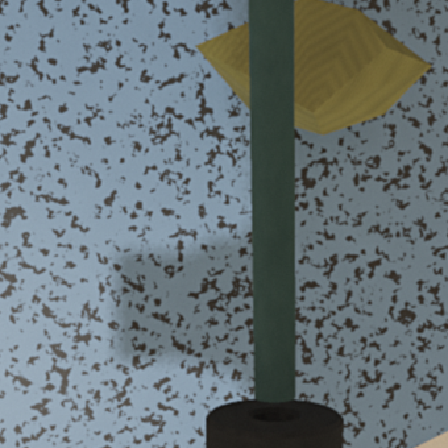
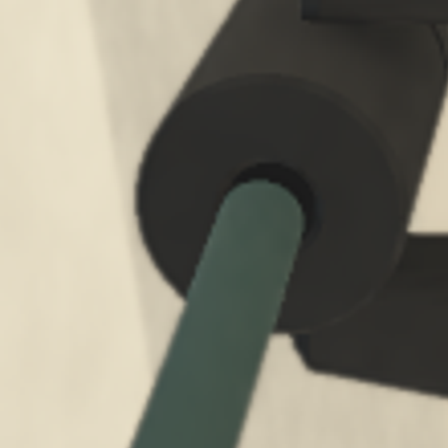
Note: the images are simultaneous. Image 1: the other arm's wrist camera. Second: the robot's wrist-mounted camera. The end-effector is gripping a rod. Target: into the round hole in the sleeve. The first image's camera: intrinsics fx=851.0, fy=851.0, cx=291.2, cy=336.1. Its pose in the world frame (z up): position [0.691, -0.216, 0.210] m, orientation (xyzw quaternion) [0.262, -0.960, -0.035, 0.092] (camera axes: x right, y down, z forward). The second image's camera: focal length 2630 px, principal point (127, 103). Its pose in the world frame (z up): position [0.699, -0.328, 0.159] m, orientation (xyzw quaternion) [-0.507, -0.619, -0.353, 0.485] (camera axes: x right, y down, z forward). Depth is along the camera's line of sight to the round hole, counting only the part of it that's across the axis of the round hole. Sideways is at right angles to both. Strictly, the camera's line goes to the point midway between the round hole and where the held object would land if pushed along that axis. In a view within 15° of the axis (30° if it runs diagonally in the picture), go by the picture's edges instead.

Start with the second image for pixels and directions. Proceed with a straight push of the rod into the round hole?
No. Swing the rod's rear end 2.0° to the left, pivoting on its tip. Then push it straight in.
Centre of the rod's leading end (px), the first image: (275, 396)
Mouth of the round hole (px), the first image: (274, 414)
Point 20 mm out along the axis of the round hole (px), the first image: (278, 204)
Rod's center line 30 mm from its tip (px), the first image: (271, 72)
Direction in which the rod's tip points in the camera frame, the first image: [0.01, 0.98, 0.20]
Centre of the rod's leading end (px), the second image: (261, 221)
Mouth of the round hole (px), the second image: (269, 209)
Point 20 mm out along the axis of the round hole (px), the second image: (198, 367)
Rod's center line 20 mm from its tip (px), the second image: (201, 396)
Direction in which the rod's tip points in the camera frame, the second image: [0.17, -0.31, 0.94]
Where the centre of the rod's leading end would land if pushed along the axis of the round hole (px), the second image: (266, 209)
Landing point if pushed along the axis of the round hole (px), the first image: (274, 413)
